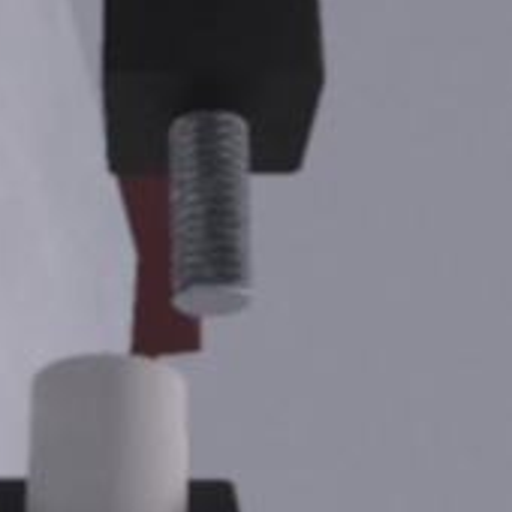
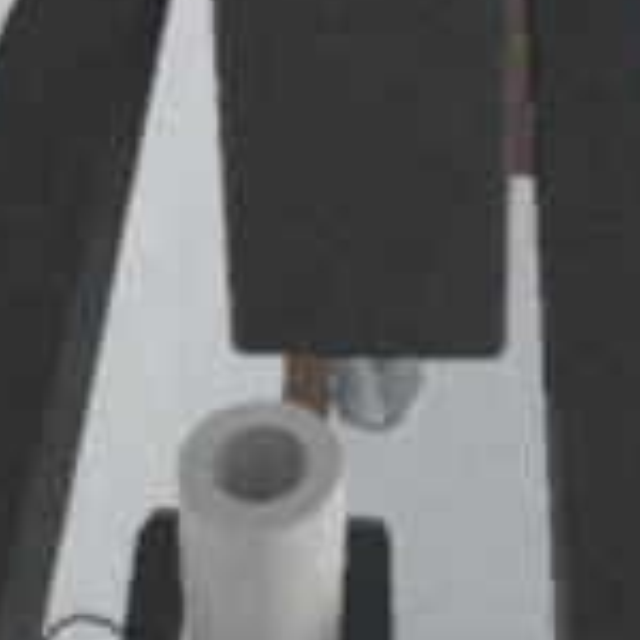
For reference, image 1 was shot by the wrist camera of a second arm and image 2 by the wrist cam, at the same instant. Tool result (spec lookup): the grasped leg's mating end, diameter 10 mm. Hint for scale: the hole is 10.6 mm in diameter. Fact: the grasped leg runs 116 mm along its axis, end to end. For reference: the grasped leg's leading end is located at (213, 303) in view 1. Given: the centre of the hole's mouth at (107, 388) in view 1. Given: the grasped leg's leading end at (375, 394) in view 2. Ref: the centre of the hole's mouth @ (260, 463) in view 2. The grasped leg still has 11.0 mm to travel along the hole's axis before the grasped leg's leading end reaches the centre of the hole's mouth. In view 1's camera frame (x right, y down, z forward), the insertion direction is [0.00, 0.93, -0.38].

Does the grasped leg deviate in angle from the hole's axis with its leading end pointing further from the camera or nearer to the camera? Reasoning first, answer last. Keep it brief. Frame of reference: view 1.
Leading end at (213, 303)
30 mm back along its center line: (207, 80)
If it were straight, that would be at (207, 101)
The difference has a component of 23.8 px nearer to the camera
At about 5.12 px/mm, that's 23.8 / 5.12 = 4.6 mm
Its back end leans asin(4.6 / 30) = 9° that way, so its leading end points further from the camera
Final answer: further
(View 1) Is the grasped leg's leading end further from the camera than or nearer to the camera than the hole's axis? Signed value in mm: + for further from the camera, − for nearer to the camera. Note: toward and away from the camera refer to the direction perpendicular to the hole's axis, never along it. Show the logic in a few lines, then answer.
View 1: leading end at (213, 303), hole at (107, 388)
View 2: leading end at (375, 394), hole at (260, 463)
Let g be the gap along the axis, d the offset away from view 1's camera, and s the offset to the right in view 1
s ≈ 12.7 mm
In view 1 it looks 10.4 mm out along the axis: 0.9 g - 0.43 d + 0.02 s = 10.4
In view 2 it looks 5.9 mm out along the axis: 0.68 g + 0.72 d - 0.1 s = 5.9
Solving: g = 11.0 mm, d = -0.5 mm
Final answer: -0.5
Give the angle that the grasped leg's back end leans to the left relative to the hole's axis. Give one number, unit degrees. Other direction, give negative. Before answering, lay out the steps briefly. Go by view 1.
Leading end at (213, 303)
30 mm back along its center line: (207, 80)
If it were straight, that would be at (207, 101)
The difference has a component of 1.5 px to the left
At about 7.79 px/mm, that's 1.5 / 7.79 = 0.2 mm
Its back end leans asin(0.2 / 30) = 0° that way
Final answer: 0
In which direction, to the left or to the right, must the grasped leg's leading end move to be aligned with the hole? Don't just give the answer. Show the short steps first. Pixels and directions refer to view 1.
Leading end at (213, 303), hole at (107, 388)
Gap along the axis ≈ 11.0 mm
Pushed straight in, it lands at (215, 385)
Its miss has a component of 107.5 px to the right
Scale that way ≈ 8.49 px/mm
Offset = 107.5 / 8.49 = 12.7 mm
Final answer: left
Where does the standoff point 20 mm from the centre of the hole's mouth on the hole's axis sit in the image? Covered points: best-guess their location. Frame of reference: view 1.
(109, 242)
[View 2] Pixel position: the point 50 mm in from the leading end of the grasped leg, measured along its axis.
(370, 48)
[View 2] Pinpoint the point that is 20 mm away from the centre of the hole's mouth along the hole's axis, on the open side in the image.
(256, 321)
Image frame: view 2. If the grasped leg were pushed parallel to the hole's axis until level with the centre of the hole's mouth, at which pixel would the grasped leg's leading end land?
(375, 470)
